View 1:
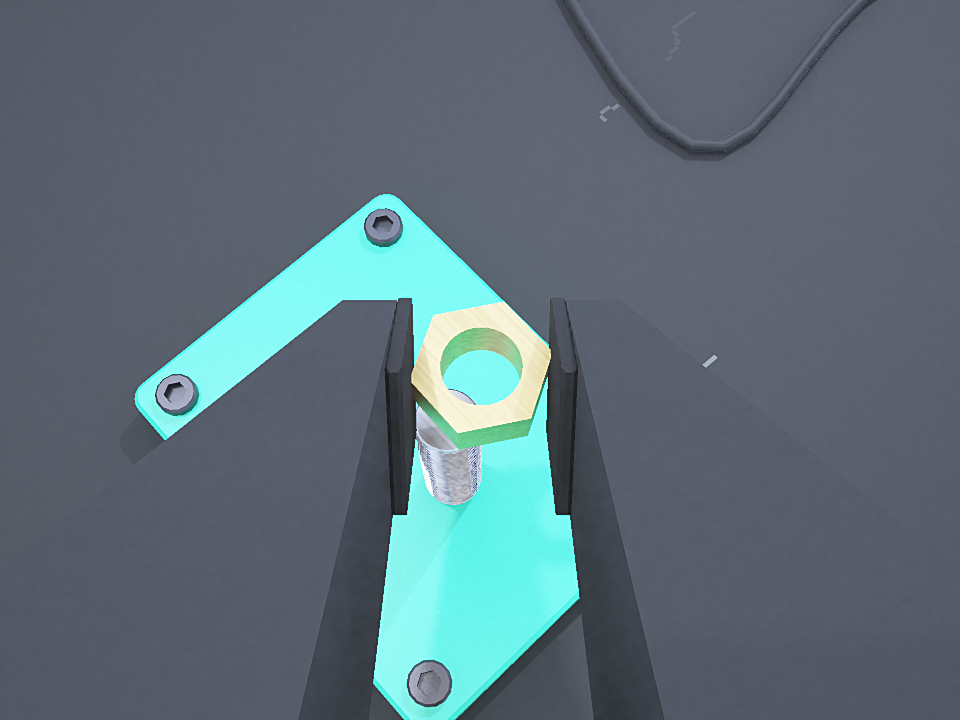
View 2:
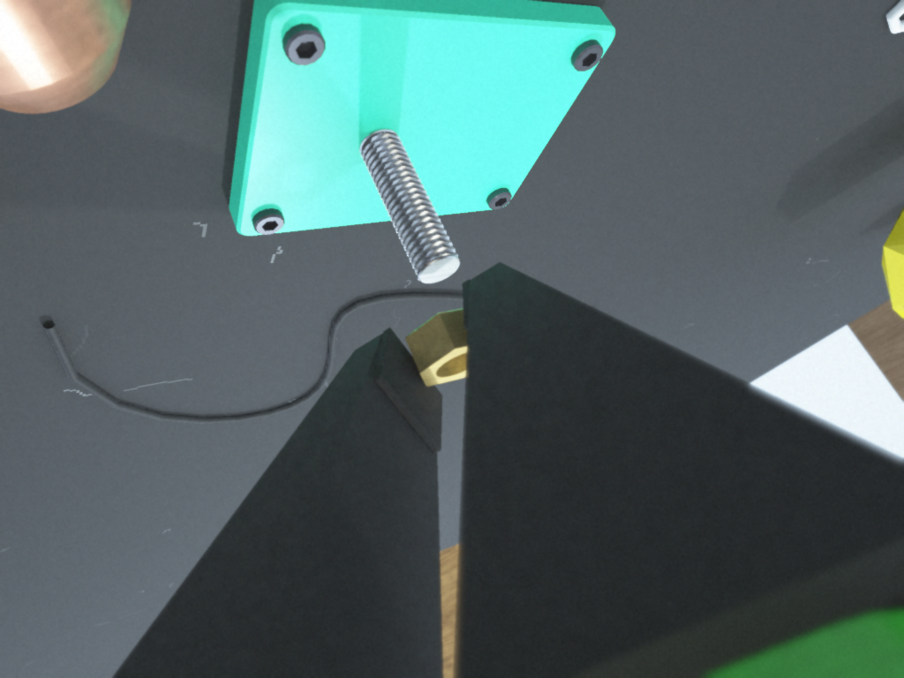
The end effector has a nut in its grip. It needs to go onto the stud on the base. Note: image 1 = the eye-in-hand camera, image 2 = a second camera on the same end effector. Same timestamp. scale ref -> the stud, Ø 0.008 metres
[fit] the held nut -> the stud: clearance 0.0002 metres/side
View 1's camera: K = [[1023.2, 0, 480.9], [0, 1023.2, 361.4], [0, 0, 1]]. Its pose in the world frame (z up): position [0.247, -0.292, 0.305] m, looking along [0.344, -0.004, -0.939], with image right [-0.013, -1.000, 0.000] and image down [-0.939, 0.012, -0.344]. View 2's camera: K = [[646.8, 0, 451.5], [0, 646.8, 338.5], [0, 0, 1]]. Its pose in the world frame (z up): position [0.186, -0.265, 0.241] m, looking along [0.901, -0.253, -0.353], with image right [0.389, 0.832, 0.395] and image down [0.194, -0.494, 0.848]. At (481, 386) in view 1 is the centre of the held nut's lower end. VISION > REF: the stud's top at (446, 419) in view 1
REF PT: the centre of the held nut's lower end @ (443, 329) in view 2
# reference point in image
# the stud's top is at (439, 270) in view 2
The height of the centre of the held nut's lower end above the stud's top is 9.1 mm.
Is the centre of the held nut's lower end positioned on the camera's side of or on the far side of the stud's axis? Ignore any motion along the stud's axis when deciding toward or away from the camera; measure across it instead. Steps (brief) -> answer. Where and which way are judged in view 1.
View 1: leading end at (481, 386), stud at (446, 419)
View 2: leading end at (443, 329), stud at (439, 270)
Let g be the gap along the axis, d the offset away from view 1's camera, and s the offset to the right in view 1
s ≈ 4.0 mm
In view 1 it looks 3.1 mm out along the axis: 0.29 g + 0.95 d - 0.06 s = 3.1
In view 2 it looks 8.9 mm out along the axis: 0.89 g + 0.43 d + 0.13 s = 8.9
Solving: g = 9.1 mm, d = 0.8 mm
So: far side

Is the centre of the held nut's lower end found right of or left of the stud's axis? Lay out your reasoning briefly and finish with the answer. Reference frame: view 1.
Leading end at (481, 386), stud at (446, 419)
Gap along the axis ≈ 9.1 mm
Pushed straight on, it lands at (481, 412)
Its miss has a component of 34.7 px right
Scale that way ≈ 8.66 px/mm
Offset = 34.7 / 8.66 = 4.0 mm
So: right
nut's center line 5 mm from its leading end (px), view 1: (481, 371)
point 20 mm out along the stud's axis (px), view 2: (489, 373)
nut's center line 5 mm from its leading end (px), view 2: (455, 354)
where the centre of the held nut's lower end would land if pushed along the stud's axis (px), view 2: (422, 284)
